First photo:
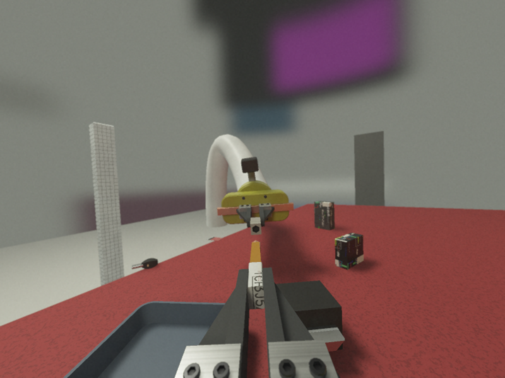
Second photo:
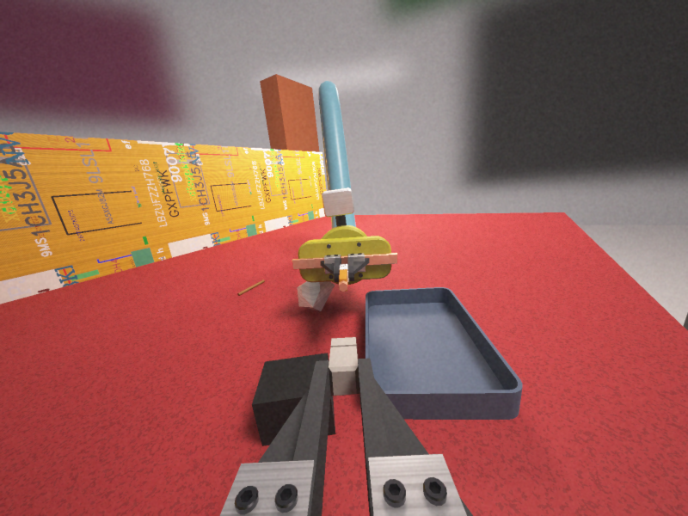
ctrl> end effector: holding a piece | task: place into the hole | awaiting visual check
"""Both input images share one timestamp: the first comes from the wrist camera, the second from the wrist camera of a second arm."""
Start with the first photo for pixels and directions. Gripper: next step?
Shift the piece 12 mm away from the viewer. Then slide it straight in.
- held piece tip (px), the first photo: (256, 244)
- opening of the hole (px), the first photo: (255, 229)
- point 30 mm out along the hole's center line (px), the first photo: (256, 240)
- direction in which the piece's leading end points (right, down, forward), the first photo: [0.02, -0.16, 0.99]
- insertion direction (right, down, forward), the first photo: [0.01, -0.15, 0.99]
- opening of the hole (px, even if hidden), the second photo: (344, 350)
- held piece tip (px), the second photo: (343, 287)
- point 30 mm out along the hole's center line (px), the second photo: (344, 323)
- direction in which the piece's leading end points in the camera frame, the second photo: [-0.01, 0.17, -0.99]
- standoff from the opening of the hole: 64 mm
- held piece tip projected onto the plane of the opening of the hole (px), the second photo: (342, 327)
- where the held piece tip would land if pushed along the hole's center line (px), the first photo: (255, 218)
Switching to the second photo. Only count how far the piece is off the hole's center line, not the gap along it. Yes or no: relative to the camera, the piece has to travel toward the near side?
No
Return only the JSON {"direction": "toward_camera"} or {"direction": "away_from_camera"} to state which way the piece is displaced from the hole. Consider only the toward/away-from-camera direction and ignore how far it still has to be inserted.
{"direction": "toward_camera"}
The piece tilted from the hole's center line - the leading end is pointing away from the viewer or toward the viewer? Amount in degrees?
1° toward
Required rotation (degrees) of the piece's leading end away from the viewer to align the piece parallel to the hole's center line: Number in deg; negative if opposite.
1
